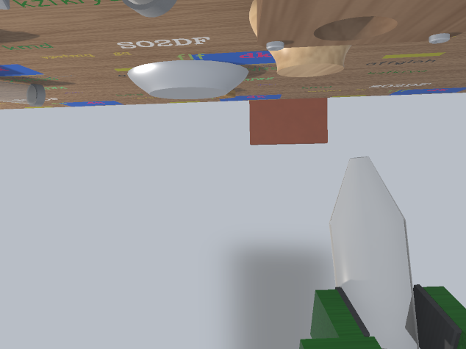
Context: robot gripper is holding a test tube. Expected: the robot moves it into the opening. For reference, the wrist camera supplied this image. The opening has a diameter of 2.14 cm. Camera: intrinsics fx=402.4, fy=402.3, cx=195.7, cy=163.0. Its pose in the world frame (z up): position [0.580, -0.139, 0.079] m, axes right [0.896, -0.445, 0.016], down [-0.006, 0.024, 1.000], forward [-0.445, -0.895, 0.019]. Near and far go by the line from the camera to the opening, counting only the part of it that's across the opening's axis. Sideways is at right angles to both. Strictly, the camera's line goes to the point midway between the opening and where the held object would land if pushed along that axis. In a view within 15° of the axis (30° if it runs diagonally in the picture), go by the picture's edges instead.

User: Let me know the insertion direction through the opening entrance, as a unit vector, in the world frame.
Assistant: [0.00, 0.00, -1.00]
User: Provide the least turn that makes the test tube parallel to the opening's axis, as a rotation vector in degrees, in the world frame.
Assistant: [-2, -5, 0]
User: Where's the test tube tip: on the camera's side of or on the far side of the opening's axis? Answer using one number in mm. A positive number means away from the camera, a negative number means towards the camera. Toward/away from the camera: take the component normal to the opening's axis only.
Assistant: -0.8
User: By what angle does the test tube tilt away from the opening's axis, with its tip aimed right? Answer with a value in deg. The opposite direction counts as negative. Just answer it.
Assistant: -5.2
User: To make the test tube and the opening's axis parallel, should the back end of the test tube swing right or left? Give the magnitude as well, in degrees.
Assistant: 5.2° left
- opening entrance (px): (354, 29)
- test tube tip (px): (359, 157)
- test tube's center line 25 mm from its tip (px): (368, 247)
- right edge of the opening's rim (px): (397, 24)
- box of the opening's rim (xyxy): [313, 16, 397, 40]
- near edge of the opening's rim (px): (353, 17)
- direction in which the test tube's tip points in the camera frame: [-0.11, -0.99, -0.01]
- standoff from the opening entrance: 35.2 mm
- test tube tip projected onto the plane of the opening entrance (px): (358, 28)
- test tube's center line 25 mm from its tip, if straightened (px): (359, 248)
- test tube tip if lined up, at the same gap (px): (355, 157)
